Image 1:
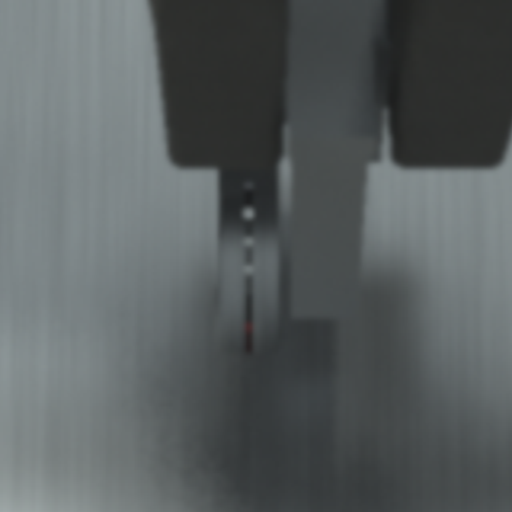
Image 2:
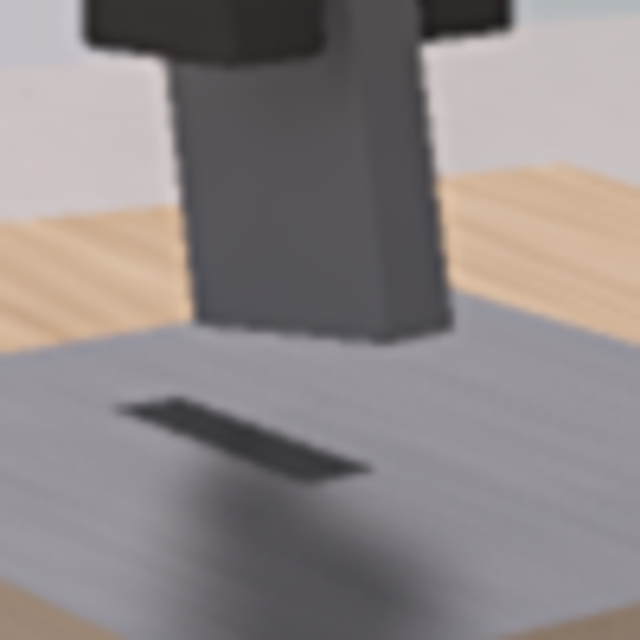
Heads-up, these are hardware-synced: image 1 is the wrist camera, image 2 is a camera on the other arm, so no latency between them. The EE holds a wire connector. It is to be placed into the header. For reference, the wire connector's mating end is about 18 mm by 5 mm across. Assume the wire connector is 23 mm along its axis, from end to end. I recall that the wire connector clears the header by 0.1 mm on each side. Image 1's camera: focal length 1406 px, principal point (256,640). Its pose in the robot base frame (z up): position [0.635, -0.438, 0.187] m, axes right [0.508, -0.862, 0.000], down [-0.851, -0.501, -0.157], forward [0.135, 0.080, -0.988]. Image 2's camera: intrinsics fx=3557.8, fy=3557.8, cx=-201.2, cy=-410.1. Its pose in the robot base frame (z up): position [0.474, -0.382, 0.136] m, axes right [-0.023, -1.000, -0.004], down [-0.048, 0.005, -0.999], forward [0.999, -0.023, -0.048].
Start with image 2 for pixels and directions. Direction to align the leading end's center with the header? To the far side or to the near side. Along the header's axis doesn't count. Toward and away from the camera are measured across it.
Near side
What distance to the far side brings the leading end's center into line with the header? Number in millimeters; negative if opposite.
-4
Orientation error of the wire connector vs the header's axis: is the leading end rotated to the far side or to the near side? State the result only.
Near side
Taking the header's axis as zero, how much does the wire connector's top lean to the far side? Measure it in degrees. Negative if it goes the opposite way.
5.7
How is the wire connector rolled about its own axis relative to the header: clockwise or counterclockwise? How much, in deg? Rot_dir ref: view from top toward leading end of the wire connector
0.0°
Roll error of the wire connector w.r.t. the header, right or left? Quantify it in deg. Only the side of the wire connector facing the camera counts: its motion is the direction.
0.0°
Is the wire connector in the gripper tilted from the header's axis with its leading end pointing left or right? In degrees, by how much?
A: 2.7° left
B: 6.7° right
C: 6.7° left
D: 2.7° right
B
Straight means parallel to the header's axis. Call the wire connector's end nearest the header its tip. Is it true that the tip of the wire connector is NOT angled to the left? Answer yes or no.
yes
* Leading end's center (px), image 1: (322,219)
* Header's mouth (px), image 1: (248,247)
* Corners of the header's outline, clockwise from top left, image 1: (217,144), (280,144), (280,353), (216,353)
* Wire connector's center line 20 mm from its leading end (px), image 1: (327,38)
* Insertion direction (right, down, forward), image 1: [0.00, 0.16, 0.99]
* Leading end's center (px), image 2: (320,329)
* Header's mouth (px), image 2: (240,438)
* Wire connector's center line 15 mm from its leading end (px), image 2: (291,74)
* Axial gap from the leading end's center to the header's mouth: 6 mm
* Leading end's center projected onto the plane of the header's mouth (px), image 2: (320,424)
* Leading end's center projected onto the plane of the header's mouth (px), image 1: (319,250)
